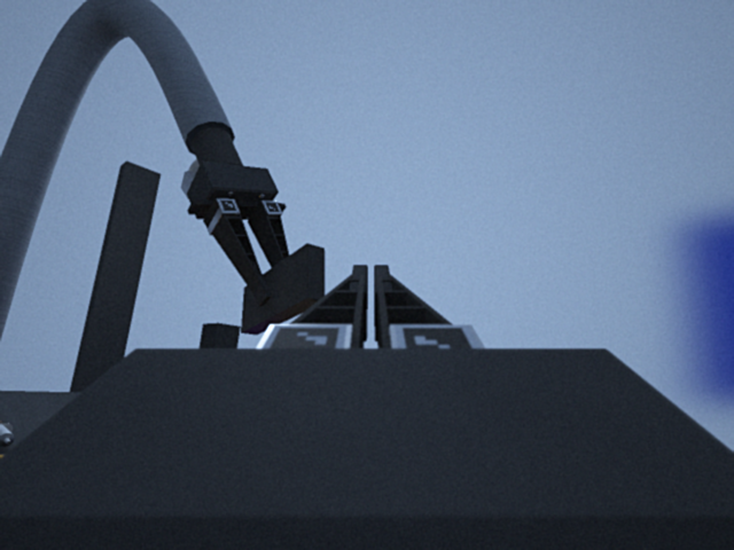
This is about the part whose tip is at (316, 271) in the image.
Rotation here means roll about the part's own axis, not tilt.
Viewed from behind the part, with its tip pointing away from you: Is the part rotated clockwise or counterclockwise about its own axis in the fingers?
counterclockwise
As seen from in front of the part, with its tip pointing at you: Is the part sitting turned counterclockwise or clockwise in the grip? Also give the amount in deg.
clockwise, 18°
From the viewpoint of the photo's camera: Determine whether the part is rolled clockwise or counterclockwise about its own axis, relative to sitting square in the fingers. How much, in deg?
clockwise, 18°
